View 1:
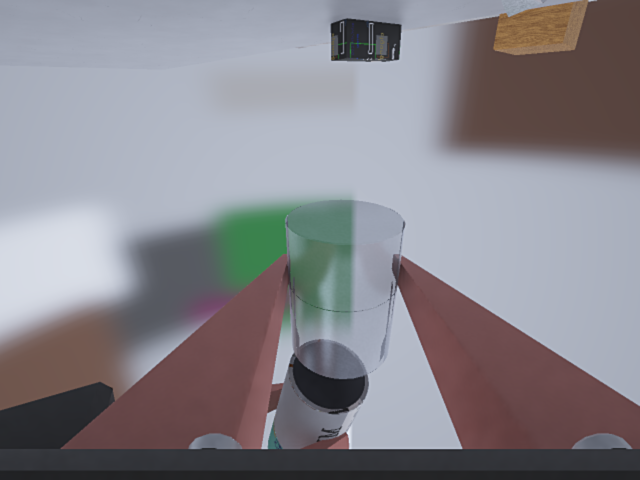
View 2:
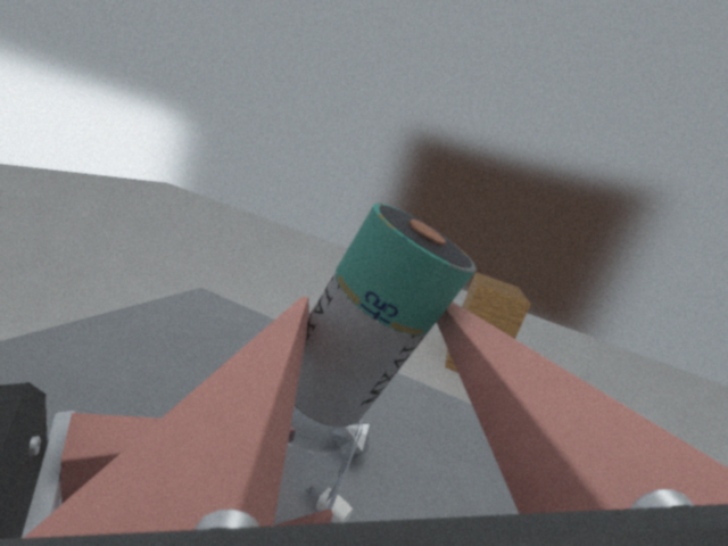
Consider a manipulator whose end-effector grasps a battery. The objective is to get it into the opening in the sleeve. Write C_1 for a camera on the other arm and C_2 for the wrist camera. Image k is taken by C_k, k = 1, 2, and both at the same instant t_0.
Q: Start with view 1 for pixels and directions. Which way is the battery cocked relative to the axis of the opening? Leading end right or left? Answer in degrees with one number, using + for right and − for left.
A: 13.2
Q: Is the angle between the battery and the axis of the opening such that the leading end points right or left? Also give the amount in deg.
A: 13.2° right
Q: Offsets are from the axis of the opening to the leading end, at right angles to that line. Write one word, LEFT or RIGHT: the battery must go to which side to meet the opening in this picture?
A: RIGHT
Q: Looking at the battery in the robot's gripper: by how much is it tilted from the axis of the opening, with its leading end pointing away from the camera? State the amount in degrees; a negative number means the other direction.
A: -5.5
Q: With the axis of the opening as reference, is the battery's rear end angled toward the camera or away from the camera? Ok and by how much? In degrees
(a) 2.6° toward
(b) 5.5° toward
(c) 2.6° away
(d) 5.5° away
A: d
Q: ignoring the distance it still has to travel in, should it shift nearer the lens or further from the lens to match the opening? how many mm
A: further from the lens, 2 mm
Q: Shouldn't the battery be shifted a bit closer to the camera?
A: No
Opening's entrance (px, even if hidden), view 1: (340, 339)
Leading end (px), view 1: (329, 372)
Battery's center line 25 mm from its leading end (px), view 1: (315, 406)
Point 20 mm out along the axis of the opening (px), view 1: (338, 376)
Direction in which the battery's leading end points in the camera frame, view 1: [0.22, -0.83, -0.51]
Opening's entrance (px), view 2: (314, 411)
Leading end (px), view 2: (324, 384)
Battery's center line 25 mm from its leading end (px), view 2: (361, 330)
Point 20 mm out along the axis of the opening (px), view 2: (329, 364)
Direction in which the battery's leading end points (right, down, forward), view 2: [-0.49, 0.79, 0.37]
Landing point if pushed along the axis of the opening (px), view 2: (312, 420)
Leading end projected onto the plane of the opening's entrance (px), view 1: (329, 343)
